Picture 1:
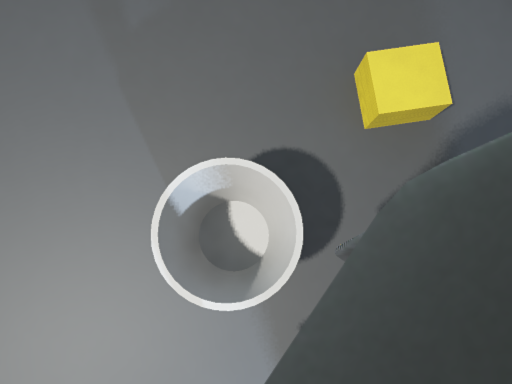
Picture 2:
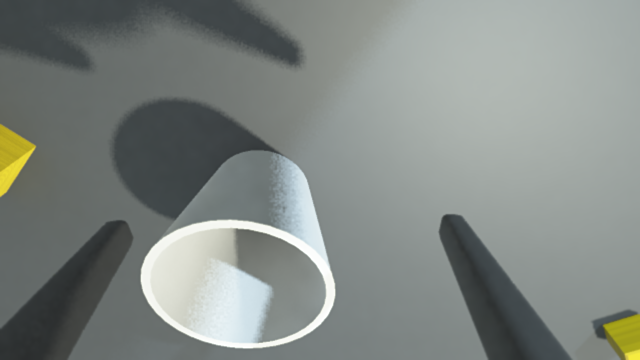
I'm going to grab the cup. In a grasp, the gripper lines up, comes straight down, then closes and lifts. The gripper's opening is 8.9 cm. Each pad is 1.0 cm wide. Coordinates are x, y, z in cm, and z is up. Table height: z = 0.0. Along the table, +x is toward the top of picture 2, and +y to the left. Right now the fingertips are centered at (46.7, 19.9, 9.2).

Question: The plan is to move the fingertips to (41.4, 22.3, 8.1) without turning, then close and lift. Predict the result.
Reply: The fingers miss it, and close on air.

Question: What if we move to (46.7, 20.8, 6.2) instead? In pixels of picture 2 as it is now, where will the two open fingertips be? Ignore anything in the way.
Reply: (143, 173) and (391, 169)

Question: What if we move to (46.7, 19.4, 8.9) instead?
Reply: (152, 222) and (453, 217)
